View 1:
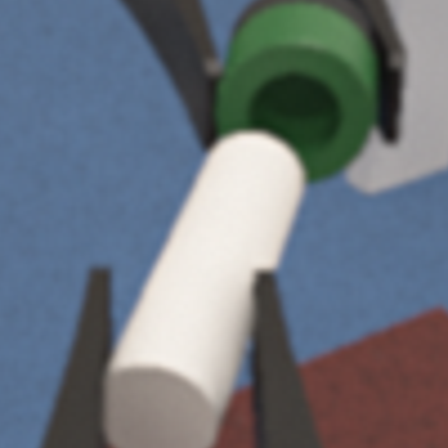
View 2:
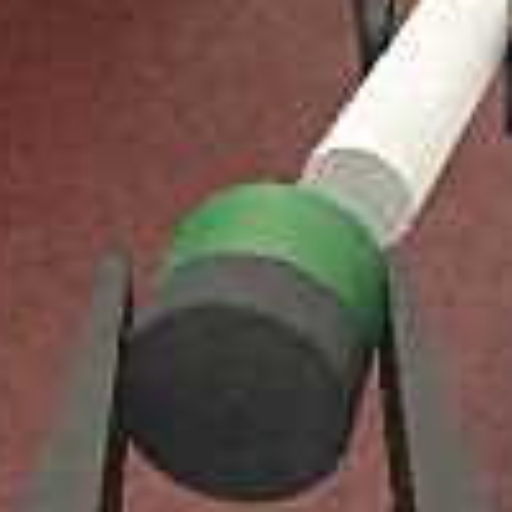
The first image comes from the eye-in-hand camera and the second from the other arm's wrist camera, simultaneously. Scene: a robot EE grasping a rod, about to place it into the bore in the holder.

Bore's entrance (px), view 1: (294, 115)
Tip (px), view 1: (253, 179)
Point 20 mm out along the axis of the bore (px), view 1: (287, 178)
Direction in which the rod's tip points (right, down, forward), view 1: [0.21, -0.53, 0.82]
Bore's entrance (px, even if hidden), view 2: (280, 279)
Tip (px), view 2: (355, 200)
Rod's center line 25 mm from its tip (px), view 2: (411, 111)
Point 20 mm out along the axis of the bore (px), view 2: (315, 191)
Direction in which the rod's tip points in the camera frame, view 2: [-0.33, 0.51, -0.80]
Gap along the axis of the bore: 19.9 mm
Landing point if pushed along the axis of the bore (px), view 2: (323, 288)
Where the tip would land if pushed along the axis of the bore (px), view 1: (263, 117)
